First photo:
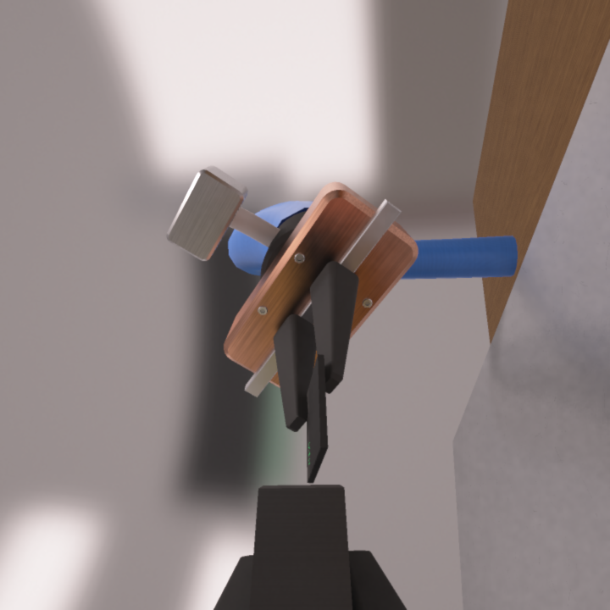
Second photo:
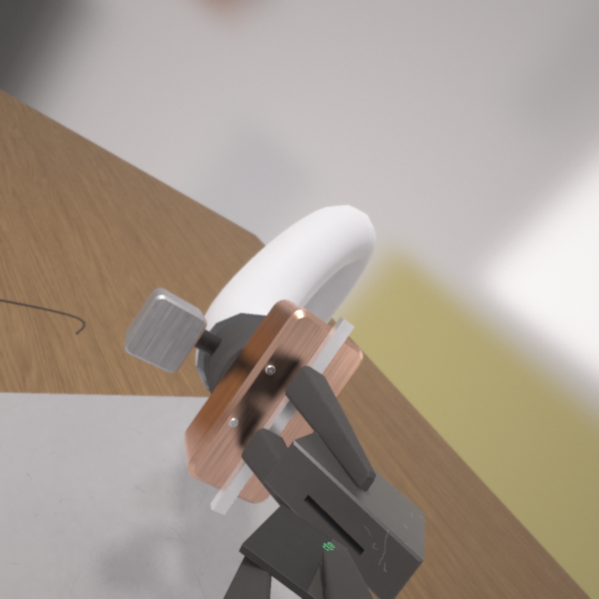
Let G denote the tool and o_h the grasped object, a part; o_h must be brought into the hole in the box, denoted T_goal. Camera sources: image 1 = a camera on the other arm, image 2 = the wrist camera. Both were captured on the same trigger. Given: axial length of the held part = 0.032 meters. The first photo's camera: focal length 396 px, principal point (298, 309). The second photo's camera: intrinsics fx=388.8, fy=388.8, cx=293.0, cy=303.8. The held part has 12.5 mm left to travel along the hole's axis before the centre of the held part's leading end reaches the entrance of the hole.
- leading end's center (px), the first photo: (316, 467)
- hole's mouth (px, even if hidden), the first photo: (315, 518)
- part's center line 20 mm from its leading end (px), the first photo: (315, 406)
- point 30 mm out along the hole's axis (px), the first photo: (314, 417)
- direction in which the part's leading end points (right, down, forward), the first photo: [-0.01, 0.71, -0.71]
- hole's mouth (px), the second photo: (332, 524)
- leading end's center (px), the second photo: (312, 528)
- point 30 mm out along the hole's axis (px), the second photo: (307, 560)
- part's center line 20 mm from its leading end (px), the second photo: (294, 556)
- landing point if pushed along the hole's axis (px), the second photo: (322, 516)
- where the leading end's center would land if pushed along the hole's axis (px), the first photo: (317, 514)

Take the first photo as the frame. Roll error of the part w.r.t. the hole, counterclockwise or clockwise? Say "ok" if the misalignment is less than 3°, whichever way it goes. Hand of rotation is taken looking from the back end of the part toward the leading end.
counterclockwise

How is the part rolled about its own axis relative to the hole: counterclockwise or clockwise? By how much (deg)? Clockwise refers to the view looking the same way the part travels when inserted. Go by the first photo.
11.5° counterclockwise

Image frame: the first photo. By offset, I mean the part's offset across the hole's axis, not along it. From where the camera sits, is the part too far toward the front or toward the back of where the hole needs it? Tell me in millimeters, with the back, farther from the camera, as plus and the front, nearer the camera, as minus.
-4.2 mm

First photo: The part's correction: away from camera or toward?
Away from the camera.

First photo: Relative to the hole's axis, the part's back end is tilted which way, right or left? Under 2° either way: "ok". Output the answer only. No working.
ok

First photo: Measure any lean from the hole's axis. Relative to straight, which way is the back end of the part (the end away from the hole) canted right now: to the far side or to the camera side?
Far side

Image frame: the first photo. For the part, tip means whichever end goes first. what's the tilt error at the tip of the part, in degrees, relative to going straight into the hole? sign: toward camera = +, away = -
+3.0°

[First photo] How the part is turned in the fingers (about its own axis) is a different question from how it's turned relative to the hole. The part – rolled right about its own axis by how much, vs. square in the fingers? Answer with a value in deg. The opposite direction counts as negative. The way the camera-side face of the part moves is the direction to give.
-27.4

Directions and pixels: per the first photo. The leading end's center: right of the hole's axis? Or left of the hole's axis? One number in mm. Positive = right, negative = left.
0.5

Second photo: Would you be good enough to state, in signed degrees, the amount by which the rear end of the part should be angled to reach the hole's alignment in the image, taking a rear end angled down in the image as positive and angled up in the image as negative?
-1.8°

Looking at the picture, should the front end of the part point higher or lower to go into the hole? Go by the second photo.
lower

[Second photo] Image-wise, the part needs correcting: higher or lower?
Lower

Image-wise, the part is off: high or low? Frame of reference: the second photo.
High
